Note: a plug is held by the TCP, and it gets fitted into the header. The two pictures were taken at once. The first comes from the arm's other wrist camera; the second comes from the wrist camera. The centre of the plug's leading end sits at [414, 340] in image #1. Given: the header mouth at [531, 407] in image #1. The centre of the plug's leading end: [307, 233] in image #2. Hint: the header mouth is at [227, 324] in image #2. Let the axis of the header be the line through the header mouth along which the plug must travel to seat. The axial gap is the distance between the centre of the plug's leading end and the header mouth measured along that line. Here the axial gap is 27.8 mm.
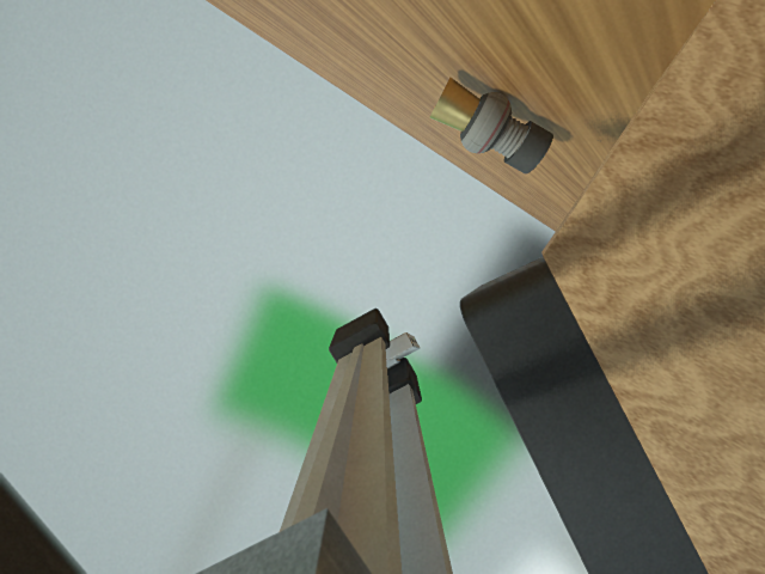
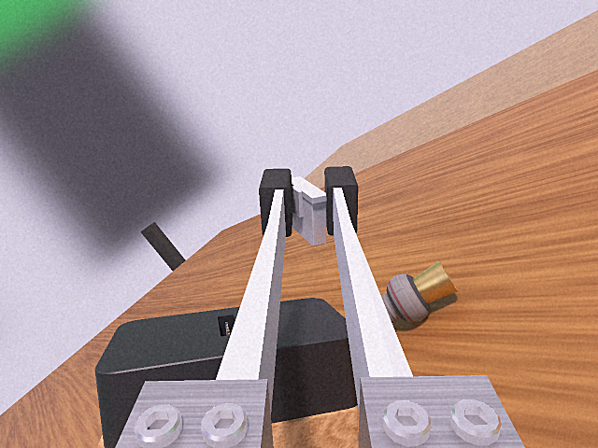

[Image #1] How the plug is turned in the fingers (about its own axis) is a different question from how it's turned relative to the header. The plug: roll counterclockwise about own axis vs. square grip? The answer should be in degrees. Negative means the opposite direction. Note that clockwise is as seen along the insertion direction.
25
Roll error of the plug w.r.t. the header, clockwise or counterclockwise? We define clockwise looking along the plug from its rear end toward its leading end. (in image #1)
counterclockwise
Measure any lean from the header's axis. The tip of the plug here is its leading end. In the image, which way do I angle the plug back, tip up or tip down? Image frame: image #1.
Tip down
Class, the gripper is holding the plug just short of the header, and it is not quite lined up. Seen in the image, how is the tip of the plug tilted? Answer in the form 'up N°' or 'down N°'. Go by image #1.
up 7°
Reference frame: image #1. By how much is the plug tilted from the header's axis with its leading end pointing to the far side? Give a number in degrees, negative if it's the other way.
17
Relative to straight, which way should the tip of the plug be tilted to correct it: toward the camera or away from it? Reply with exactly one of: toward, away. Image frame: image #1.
toward
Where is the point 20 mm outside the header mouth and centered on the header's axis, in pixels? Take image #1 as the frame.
[470, 425]
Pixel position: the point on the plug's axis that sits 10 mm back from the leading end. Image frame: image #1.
[389, 353]
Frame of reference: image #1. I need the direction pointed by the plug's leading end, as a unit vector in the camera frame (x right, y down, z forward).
[0.87, -0.48, -0.09]
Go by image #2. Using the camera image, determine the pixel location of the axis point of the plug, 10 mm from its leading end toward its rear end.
[306, 208]
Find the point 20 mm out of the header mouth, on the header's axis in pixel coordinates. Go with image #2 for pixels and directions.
[222, 267]
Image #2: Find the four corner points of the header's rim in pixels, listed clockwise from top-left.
[217, 316], [233, 314], [239, 333], [220, 336]
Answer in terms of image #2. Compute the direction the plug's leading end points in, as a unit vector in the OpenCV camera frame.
[0.04, 0.91, 0.42]
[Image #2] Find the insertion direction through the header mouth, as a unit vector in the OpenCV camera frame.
[0.06, 0.99, 0.10]
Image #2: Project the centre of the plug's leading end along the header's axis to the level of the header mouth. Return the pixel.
[311, 307]
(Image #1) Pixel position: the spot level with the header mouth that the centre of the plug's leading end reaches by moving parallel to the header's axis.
[486, 309]
